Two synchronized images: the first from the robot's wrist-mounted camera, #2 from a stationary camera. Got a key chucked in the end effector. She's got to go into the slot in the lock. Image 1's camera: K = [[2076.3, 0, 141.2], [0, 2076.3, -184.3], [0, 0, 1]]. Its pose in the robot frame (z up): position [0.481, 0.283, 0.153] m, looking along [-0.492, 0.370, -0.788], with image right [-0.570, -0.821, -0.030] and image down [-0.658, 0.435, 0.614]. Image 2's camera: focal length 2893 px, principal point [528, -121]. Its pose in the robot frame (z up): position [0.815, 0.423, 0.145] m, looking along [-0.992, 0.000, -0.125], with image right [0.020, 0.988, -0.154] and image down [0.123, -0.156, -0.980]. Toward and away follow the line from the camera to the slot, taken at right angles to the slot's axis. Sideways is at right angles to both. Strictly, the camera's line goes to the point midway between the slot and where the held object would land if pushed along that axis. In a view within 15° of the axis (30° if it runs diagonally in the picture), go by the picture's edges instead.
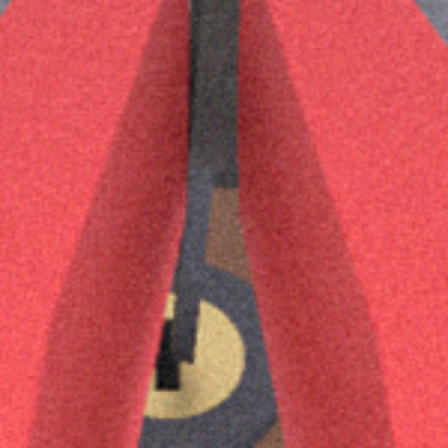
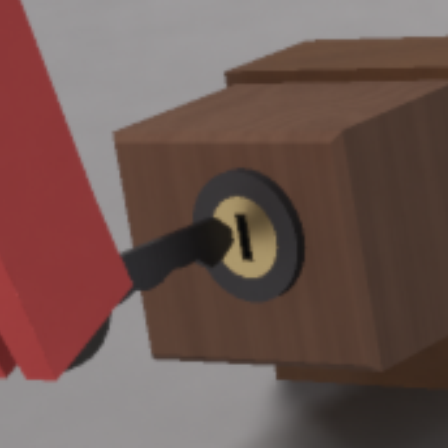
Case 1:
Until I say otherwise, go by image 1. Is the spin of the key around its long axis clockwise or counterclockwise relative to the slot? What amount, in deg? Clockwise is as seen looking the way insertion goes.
0.0°

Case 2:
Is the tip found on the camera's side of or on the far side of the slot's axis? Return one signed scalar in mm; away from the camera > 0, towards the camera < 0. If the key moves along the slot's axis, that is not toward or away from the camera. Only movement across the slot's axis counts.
-1.0

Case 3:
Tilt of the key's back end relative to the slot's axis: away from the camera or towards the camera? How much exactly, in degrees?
Towards, 0.8°

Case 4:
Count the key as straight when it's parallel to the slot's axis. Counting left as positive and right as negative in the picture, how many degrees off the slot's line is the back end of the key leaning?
-2.0°
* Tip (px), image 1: [182, 348]
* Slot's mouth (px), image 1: [167, 354]
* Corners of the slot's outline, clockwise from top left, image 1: [155, 317], [181, 318], [180, 392], [153, 391]
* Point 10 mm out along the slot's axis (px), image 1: [170, 280]
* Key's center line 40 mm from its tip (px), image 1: [213, 20]
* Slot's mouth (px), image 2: [244, 237]
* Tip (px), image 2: [228, 235]
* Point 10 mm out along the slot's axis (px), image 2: [204, 255]
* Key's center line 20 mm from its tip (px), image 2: [142, 270]
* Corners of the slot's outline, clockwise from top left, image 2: [234, 213], [245, 213], [253, 261], [242, 261]
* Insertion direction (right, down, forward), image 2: [0.56, -0.19, 0.81]
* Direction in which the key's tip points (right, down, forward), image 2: [0.59, -0.18, 0.79]
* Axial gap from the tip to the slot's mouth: 2.1 mm
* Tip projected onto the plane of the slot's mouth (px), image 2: [237, 231]
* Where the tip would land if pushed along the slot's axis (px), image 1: [181, 364]

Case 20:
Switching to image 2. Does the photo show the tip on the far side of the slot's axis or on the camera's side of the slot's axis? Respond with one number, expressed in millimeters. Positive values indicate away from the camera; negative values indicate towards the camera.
+0.8

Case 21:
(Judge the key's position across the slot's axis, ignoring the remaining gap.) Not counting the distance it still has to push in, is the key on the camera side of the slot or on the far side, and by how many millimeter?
On the far side, 0.8 mm.
